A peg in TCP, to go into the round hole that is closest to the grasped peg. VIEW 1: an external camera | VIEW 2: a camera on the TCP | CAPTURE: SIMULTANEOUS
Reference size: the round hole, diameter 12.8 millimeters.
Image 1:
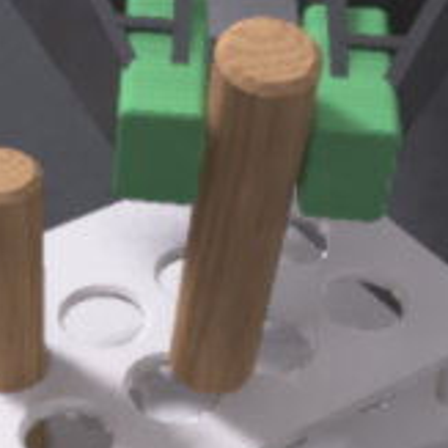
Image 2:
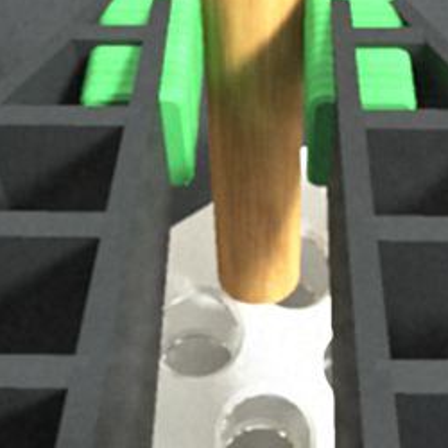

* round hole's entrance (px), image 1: (172, 385)
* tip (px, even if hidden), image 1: (211, 361)
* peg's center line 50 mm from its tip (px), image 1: (252, 144)
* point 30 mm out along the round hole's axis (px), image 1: (179, 226)
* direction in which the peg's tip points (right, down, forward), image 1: [-0.02, 0.67, 0.74]
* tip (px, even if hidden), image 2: (258, 275)
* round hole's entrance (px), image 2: (292, 267)
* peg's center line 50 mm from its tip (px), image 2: (253, 15)
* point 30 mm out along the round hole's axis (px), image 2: (309, 172)
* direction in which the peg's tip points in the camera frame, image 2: [0.00, 0.80, 0.59]
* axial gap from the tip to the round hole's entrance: 2.6 mm
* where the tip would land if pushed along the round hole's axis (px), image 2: (257, 282)
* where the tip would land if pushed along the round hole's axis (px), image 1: (210, 375)
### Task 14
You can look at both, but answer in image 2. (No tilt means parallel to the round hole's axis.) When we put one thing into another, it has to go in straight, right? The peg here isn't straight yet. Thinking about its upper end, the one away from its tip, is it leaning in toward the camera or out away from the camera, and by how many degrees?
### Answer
Out away from the camera, 13.3 degrees.
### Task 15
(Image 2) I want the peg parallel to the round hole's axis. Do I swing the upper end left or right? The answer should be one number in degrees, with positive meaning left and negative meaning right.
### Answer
-5.3
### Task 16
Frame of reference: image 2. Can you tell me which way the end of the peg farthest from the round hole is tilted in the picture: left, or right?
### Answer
Left
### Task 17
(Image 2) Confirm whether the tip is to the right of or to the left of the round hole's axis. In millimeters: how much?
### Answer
left, 5.1 mm
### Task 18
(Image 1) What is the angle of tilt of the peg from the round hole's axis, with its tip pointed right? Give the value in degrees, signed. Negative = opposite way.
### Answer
-3.9
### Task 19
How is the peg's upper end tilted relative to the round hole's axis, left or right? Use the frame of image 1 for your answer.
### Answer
right
